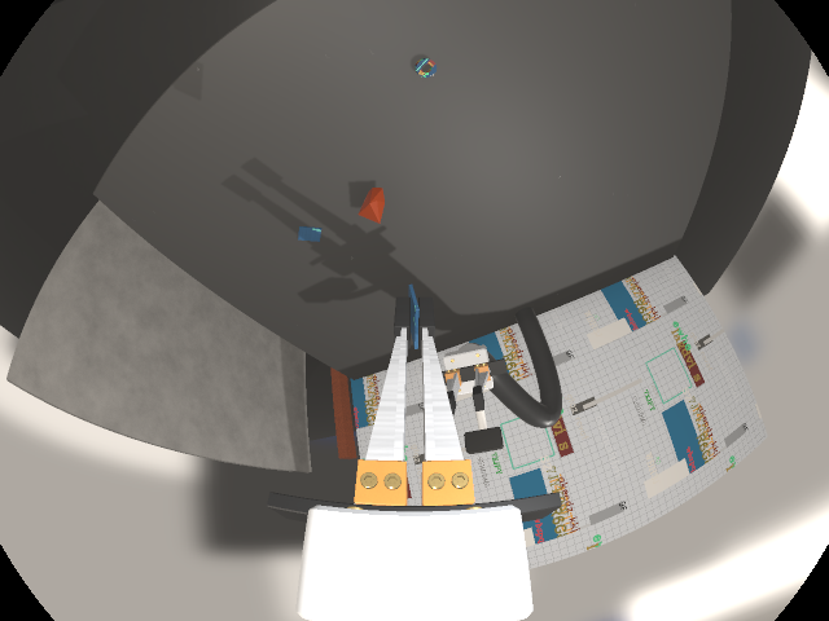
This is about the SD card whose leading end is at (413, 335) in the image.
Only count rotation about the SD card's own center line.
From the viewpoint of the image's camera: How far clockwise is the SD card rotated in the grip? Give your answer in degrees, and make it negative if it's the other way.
-9
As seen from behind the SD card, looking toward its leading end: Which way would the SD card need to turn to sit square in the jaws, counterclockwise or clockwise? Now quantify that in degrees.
9° clockwise
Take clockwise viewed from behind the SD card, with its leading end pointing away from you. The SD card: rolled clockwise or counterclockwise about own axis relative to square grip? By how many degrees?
9° counterclockwise
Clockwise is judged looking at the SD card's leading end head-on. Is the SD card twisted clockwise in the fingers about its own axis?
Yes
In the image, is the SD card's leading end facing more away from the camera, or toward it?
Away
